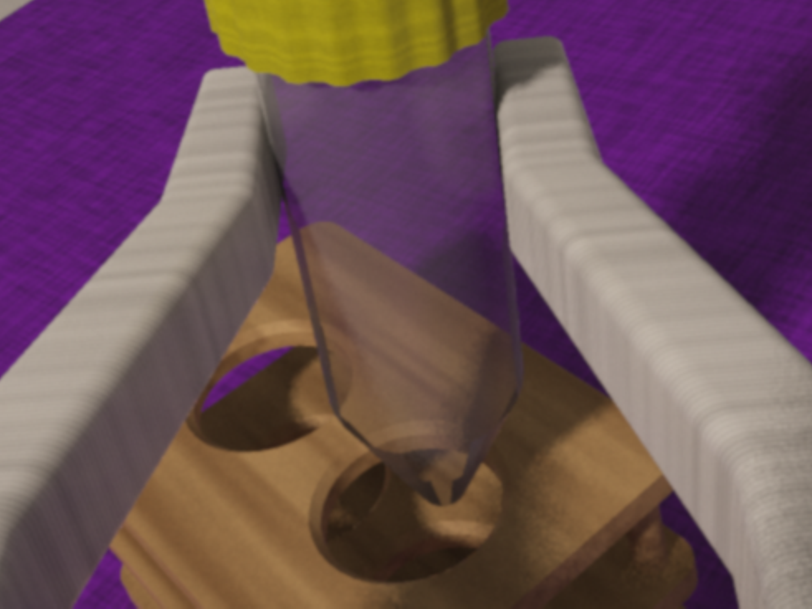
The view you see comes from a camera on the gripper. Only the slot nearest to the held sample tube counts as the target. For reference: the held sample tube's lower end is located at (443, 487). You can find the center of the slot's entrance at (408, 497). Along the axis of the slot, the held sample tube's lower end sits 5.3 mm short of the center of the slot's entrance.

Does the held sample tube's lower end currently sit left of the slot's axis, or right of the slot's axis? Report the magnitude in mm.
right, 4.6 mm
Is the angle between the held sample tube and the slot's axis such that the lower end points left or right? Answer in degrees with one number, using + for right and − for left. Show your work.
Lower end at (443, 487)
50 mm back along its center line: (393, 180)
If it were straight, that would be at (344, 166)
The difference has a component of 41.1 px right
At about 9.61 px/mm, that's 41.1 / 9.61 = 4.3 mm
Its tail end leans asin(4.3 / 50) = 5° that way, so its lower end points left
Answer: -5
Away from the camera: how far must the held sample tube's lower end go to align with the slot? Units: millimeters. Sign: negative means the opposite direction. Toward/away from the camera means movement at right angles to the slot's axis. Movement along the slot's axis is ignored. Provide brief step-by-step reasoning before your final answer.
Lower end at (443, 487), slot at (408, 497)
Gap along the axis ≈ 5.3 mm
Pushed straight in, it lands at (452, 515)
Its miss has a component of 31.3 px towards the camera
Scale that way ≈ 5.97 px/mm
Offset = 31.3 / 5.97 = 5.2 mm
Answer: 5.2
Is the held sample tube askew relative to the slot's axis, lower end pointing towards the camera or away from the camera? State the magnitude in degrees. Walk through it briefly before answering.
If it were straight, the held sample tube would be seen about 43° from end-on
It's seen about 38° from end-on
Its tail end leans 43 - 38 = 5° towards the camera, so its lower end points away from the camera
Answer: away, 5 degrees
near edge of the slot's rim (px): (430, 569)
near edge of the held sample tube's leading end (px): (449, 505)
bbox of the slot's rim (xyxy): [318, 427, 500, 575]
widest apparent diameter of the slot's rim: 188 px
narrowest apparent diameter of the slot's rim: 141 px
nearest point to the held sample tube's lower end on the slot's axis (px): (399, 469)
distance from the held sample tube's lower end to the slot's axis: 6.9 mm
